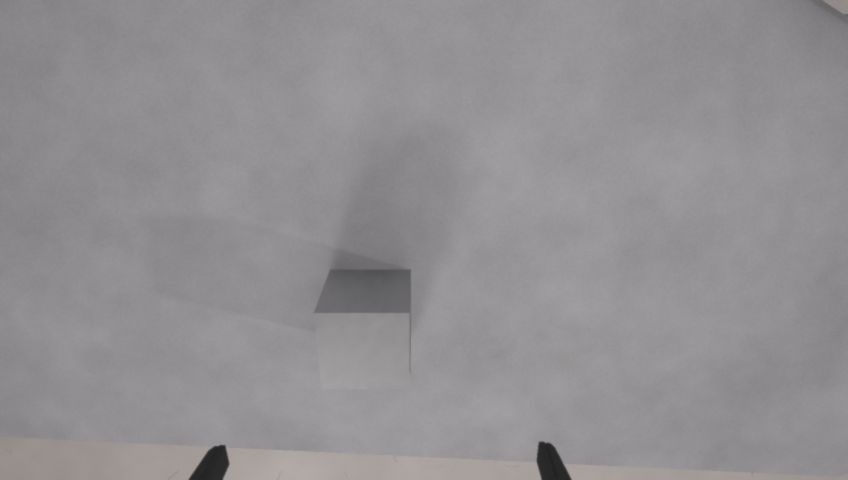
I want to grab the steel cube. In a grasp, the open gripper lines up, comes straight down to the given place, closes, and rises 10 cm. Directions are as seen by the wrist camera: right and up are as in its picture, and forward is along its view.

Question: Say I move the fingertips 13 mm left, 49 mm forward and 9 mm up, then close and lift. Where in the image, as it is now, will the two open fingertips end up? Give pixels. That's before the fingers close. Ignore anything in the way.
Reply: (247, 367) and (469, 365)

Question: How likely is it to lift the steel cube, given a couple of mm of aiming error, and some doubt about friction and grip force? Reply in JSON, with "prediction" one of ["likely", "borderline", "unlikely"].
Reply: {"prediction": "unlikely"}

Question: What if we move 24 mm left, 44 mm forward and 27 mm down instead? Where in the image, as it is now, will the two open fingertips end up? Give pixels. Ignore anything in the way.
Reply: (212, 474) and (439, 471)

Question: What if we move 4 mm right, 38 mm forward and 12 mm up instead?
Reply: (284, 367) and (521, 365)

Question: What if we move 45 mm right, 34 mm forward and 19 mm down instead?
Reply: (409, 465) and (651, 462)

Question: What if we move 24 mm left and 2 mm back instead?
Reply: (127, 458) and (443, 454)
